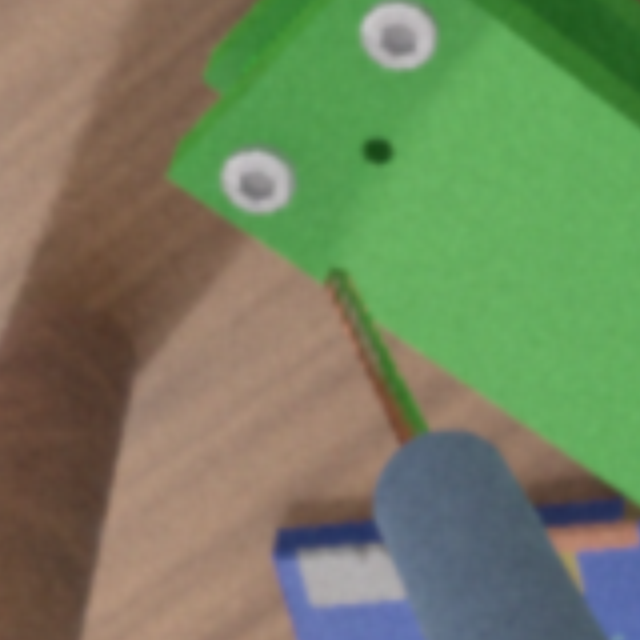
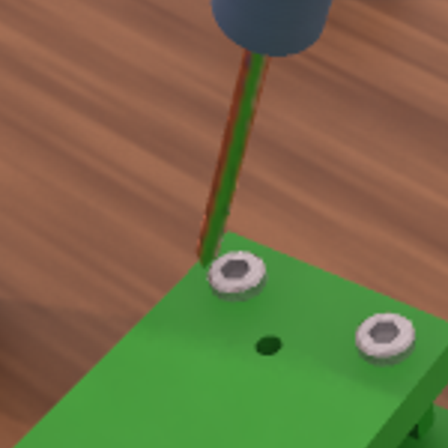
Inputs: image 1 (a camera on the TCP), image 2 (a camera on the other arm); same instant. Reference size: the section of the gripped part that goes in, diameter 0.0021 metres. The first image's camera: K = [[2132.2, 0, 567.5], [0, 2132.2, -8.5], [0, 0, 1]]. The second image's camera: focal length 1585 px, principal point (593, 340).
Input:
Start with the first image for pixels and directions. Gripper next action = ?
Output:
Tilt the gripped part's back end 14° to the left and 21° away from the viewer, pivoting on its tip. Move the gripped part 1.5 mm to the right and 4.9 mm toward the viewer. Then guide it straight in.
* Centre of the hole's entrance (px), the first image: (377, 151)
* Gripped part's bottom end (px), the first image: (331, 268)
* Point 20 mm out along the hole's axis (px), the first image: (343, 305)
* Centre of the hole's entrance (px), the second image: (268, 345)
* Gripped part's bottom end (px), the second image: (203, 266)
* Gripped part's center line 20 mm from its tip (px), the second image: (231, 156)
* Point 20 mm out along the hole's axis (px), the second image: (232, 198)
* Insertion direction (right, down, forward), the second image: [0.01, 0.66, 0.75]
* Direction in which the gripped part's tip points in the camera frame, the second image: [-0.33, 0.43, 0.84]
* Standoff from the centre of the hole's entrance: 9.6 mm
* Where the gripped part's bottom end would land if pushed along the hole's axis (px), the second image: (222, 334)
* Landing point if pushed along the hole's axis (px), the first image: (348, 196)
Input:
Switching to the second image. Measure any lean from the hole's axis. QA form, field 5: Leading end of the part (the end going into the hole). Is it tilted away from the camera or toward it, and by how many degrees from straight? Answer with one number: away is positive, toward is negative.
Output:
20°
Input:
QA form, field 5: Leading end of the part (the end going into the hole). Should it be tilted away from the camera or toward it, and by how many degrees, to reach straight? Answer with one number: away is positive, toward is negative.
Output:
-20°
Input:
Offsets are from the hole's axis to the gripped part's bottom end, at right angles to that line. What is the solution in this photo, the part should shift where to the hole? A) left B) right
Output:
B
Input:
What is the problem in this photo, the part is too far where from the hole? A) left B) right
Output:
A
